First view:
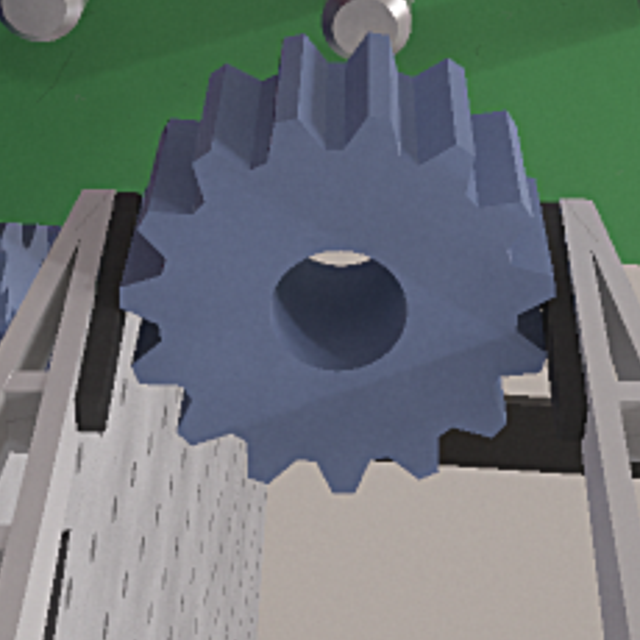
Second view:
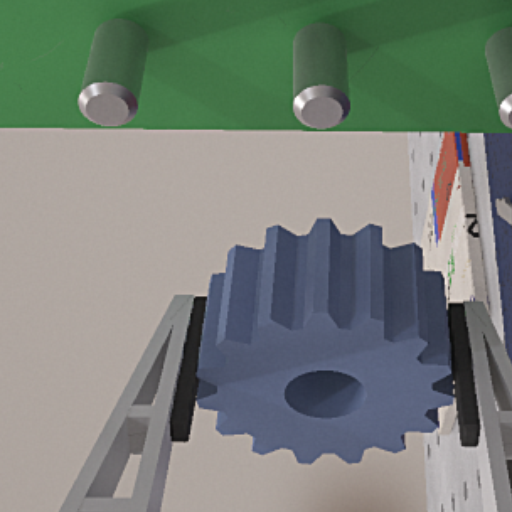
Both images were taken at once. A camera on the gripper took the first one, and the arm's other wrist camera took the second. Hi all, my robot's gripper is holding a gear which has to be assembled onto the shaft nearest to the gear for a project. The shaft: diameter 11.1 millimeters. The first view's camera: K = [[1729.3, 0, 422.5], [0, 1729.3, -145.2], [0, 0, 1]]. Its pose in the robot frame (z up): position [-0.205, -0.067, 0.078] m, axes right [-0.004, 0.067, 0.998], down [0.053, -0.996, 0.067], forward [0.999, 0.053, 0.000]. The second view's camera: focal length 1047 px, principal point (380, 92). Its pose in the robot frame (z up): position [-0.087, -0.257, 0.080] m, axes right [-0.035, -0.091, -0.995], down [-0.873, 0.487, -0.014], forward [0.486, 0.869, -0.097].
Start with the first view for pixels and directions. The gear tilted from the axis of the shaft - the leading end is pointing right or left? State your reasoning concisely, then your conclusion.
Leading end at (341, 210)
10 mm back along its center line: (339, 265)
If it were straight, that would be at (334, 265)
The difference has a component of 5.5 px right
At about 10.83 px/mm, that's 5.5 / 10.83 = 0.5 mm
Its rear end leans asin(0.5 / 10) = 3° that way, so its leading end points left
Final answer: Left

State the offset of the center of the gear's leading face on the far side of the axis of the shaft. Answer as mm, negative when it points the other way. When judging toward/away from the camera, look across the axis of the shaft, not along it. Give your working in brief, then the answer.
The first view: leading end at (341, 210), shaft at (365, 28)
The second view: leading end at (328, 300), shaft at (322, 112)
Let g be the gap along the axis, d the offset away from the first view's camera, and s the offset to the right in the first view
s ≈ -0.1 mm
In the first view it looks 17.9 mm out along the axis: 0.41 g + 0.91 d = 17.9
In the second view it looks 30.3 mm out along the axis: 0.65 g - 0.75 d - 0.1 s = 30.3
Solving: g = 45.6 mm, d = -0.9 mm
Final answer: -0.9

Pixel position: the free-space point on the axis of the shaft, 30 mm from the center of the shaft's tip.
(350, 143)

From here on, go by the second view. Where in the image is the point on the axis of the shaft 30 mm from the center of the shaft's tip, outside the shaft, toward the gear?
(325, 226)

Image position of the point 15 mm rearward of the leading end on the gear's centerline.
(325, 379)

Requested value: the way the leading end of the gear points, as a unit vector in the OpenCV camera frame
[-0.01, -0.64, 0.77]

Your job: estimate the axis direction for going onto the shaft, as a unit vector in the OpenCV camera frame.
[-0.07, -0.64, 0.77]

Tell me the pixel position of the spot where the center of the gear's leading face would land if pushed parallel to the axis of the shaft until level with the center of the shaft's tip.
(321, 115)

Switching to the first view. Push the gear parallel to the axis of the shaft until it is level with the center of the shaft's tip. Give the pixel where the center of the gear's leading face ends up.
(365, 22)
